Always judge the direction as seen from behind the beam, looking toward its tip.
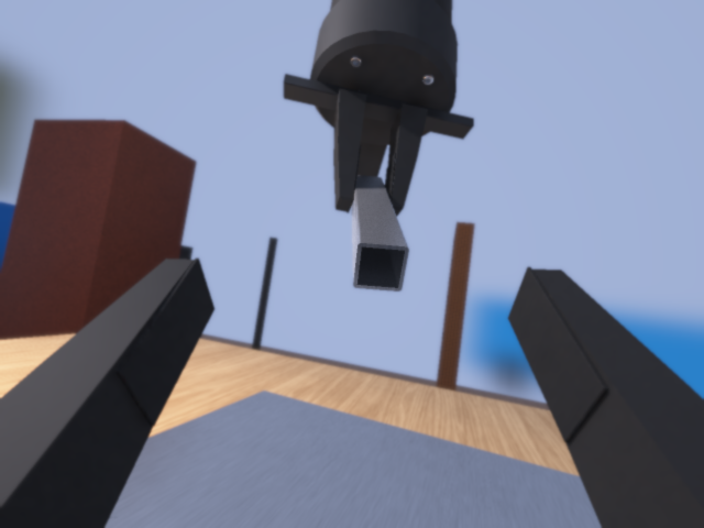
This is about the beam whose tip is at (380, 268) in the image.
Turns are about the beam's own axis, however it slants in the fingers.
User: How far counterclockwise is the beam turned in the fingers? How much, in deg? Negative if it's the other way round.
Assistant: -6.3
